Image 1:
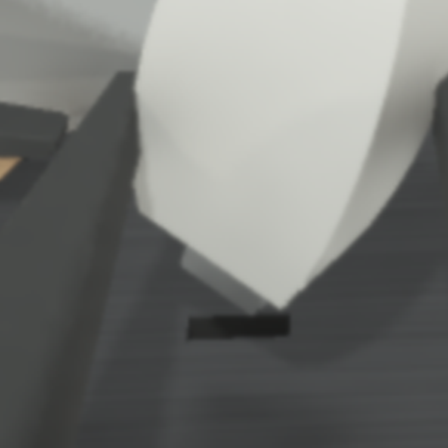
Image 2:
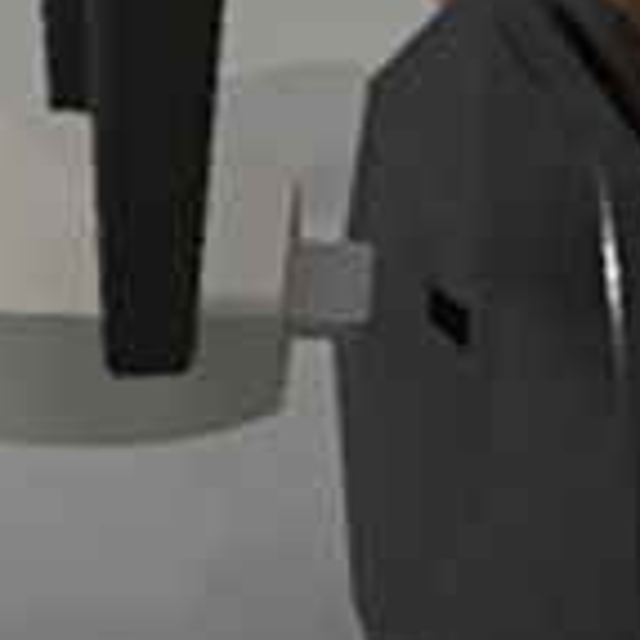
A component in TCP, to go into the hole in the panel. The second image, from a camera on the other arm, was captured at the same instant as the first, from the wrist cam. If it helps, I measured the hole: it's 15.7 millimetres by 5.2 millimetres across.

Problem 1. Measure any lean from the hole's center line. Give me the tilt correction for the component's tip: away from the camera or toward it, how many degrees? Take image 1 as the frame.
Toward the camera, 2.7°
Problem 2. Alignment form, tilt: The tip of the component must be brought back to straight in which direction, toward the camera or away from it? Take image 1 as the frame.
The tip must be brought back 2.7° toward the camera.
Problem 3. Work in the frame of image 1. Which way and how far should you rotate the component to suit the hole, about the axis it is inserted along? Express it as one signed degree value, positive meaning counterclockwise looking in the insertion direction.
+31.0°
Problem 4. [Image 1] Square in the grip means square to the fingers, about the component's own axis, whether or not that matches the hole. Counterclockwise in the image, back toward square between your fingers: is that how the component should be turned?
Yes
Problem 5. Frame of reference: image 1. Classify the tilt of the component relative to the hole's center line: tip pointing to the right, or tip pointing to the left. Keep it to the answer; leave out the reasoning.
left
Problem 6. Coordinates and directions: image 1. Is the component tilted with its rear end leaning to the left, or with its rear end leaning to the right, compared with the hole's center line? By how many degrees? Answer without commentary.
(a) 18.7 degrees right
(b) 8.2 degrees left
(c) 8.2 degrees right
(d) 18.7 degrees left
a
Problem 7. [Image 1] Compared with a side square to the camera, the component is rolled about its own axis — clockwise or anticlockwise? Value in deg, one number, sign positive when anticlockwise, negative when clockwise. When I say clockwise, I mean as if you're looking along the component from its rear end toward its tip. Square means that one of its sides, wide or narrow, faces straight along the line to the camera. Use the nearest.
-22.6
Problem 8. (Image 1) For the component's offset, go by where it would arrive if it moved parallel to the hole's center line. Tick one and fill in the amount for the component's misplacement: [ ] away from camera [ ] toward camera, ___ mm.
Toward camera, 4 mm
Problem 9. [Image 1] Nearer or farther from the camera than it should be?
nearer
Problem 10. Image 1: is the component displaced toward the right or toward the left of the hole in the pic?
toward the left
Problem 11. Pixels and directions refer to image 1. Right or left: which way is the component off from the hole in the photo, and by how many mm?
Left, 2 mm
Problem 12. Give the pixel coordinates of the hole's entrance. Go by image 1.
x=238, y=326
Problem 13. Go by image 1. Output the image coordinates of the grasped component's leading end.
x=222, y=286
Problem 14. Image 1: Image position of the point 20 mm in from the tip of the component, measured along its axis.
x=260, y=174
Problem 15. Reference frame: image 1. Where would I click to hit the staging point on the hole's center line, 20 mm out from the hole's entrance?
x=231, y=215
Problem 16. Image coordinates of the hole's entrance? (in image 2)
x=448, y=316
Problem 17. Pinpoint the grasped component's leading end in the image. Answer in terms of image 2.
x=370, y=292
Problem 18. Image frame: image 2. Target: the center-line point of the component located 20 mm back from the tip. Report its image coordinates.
x=207, y=284
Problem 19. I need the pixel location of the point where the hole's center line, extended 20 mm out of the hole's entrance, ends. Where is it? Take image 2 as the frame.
x=292, y=323
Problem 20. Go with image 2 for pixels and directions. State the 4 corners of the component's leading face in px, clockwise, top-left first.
x=373, y=245, x=373, y=263, x=367, y=340, x=367, y=321
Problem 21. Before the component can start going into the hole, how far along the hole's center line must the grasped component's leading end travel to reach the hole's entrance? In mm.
11 mm
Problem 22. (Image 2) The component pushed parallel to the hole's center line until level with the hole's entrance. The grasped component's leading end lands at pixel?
x=454, y=288
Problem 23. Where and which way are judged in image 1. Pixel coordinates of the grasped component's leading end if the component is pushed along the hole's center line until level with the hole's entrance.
x=226, y=345
